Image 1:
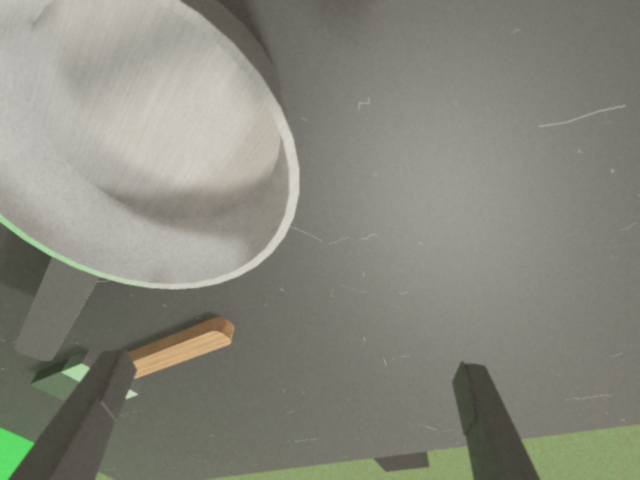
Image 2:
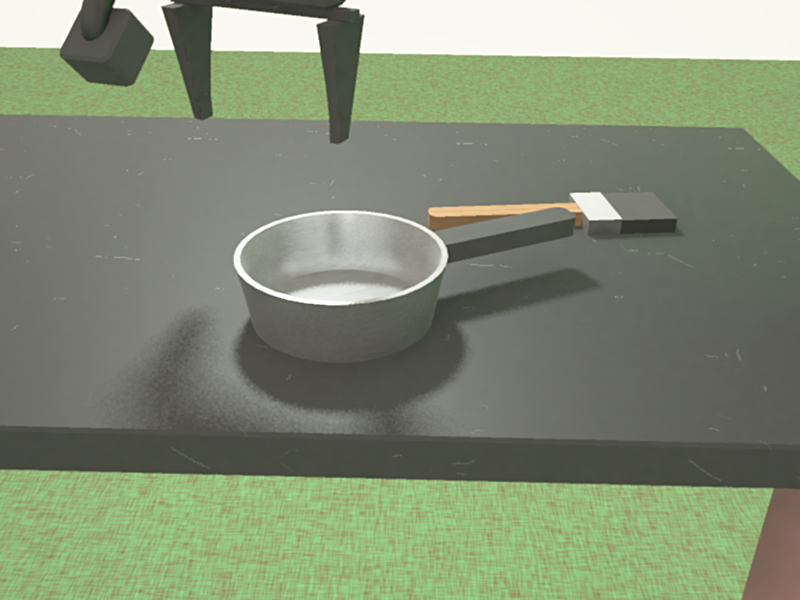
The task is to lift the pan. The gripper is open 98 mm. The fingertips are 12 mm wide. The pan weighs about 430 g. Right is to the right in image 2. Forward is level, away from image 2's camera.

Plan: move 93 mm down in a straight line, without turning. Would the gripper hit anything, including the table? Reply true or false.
false
